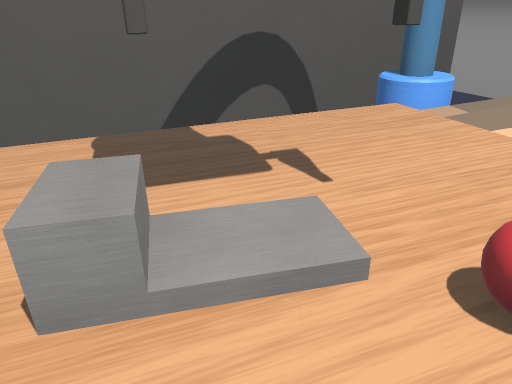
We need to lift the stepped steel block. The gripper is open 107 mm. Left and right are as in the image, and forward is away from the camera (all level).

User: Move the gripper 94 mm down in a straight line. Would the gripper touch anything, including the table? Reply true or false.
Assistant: true
